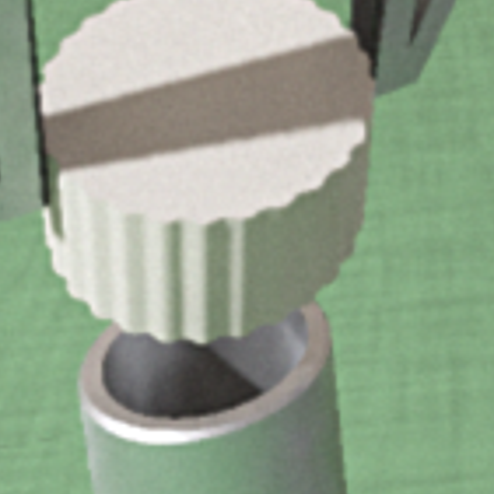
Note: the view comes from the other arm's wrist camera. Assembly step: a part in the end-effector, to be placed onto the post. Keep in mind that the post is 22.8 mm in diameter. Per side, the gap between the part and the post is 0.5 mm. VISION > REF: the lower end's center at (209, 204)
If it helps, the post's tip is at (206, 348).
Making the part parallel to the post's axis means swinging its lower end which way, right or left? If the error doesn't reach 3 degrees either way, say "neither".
right
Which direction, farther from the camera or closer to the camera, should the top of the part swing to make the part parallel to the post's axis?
farther
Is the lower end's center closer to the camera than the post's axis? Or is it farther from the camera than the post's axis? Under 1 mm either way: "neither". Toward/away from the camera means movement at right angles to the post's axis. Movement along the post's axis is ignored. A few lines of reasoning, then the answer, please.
Lower end at (209, 204), post at (206, 348)
Gap along the axis ≈ 13.1 mm
Pushed straight on, it lands at (224, 330)
Its miss has a component of 13.4 px farther from the camera
Scale that way ≈ 6.57 px/mm
Offset = 13.4 / 6.57 = 2.0 mm
Final answer: farther
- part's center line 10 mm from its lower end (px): (209, 127)
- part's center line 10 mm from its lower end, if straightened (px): (197, 104)
